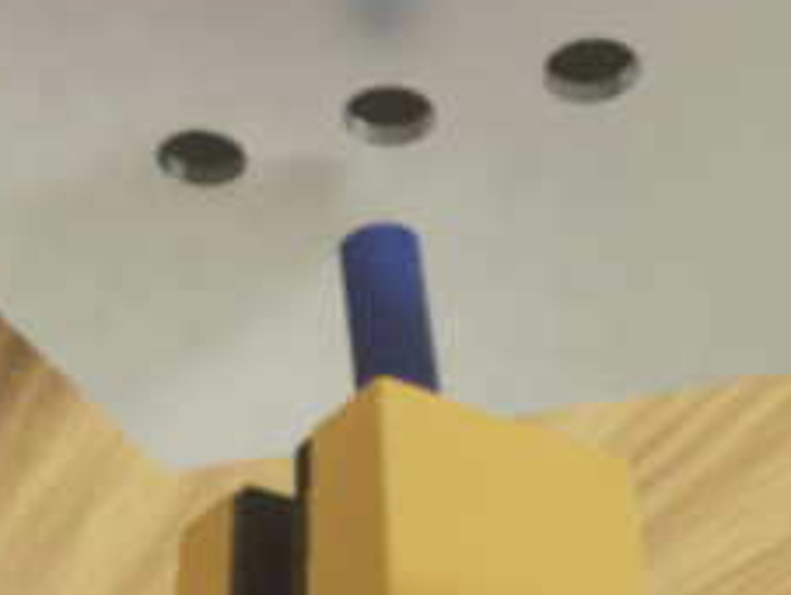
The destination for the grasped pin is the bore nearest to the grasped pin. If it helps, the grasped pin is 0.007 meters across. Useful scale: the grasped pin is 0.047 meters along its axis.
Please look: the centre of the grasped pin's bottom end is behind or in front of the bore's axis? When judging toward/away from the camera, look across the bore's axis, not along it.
behind

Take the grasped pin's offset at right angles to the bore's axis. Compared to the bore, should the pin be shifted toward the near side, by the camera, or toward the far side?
Toward the near side, 2 mm.

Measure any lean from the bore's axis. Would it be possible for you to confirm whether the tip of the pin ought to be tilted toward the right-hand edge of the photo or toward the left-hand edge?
It ought to be tilted toward the right-hand edge.

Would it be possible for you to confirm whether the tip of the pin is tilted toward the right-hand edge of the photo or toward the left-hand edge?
It is tilted toward the left-hand edge.

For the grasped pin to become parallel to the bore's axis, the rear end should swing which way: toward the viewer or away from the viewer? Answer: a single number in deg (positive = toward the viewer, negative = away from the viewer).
1

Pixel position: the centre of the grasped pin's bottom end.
(379, 246)

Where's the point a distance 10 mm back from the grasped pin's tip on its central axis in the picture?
(392, 348)

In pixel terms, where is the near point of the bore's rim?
(389, 85)

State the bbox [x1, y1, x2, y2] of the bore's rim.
[341, 85, 436, 147]

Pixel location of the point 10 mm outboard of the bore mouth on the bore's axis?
(388, 211)

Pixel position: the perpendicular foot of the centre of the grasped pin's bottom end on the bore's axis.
(388, 233)

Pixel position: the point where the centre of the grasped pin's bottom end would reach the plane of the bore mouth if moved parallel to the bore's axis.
(379, 131)
